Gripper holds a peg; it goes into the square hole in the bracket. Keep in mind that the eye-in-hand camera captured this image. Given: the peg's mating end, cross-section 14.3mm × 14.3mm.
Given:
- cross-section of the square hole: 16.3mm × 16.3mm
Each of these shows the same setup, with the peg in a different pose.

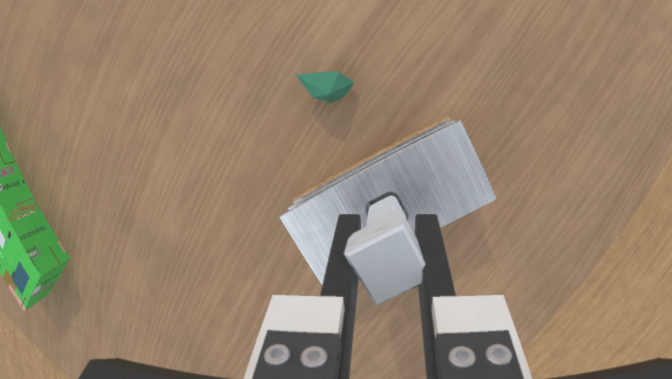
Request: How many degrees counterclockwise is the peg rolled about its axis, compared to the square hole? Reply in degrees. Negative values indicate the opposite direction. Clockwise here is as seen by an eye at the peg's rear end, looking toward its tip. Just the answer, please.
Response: 0
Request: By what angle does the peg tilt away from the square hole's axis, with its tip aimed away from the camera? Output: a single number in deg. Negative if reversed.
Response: 0
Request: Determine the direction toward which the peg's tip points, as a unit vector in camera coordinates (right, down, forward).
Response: [-0.01, -0.29, 0.96]

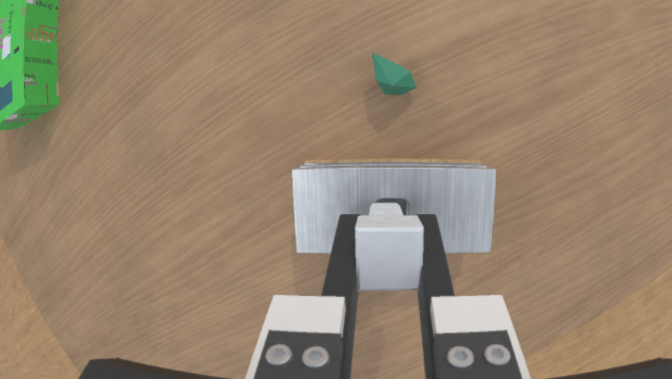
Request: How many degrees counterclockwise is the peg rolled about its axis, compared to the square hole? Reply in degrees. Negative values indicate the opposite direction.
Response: 0
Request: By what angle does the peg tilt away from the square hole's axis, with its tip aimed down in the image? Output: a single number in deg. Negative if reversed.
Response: 2
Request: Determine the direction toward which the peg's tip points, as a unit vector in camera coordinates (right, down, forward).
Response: [-0.03, -0.23, 0.97]
